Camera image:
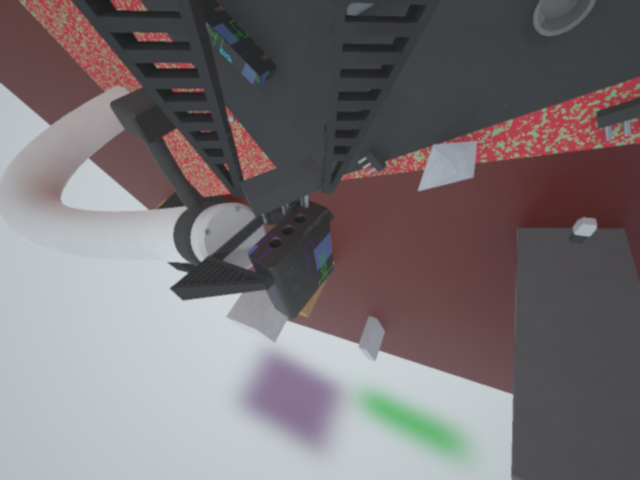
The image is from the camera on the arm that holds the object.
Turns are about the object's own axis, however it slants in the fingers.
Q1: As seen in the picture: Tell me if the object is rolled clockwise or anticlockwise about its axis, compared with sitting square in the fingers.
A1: Anticlockwise
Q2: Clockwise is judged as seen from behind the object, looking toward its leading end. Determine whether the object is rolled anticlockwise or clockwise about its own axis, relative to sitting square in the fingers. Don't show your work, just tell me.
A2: Anticlockwise
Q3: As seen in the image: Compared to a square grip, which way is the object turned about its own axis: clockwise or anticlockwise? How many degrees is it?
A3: 24° anticlockwise
